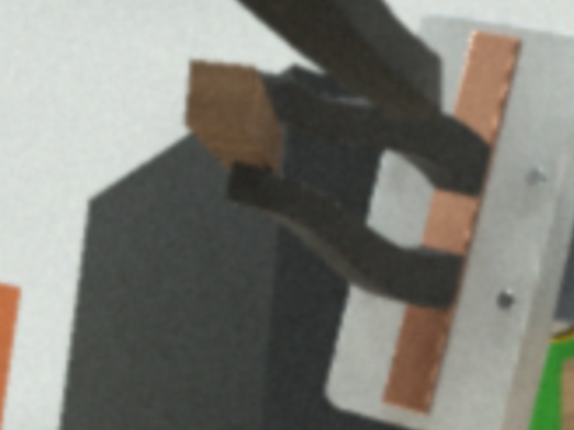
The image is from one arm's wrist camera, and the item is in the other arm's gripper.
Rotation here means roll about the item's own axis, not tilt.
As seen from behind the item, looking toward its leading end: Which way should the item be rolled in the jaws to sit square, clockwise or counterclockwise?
counterclockwise
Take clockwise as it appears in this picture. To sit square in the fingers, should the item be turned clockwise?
yes
